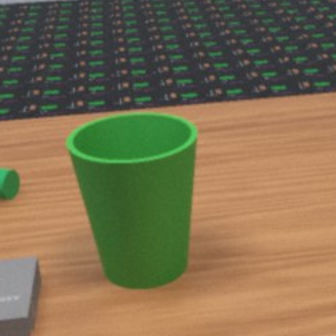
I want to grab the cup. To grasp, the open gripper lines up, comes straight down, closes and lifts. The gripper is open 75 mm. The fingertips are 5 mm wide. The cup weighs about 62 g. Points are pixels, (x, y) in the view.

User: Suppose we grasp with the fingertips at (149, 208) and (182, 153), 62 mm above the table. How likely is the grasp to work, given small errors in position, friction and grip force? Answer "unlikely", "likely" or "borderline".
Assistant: borderline
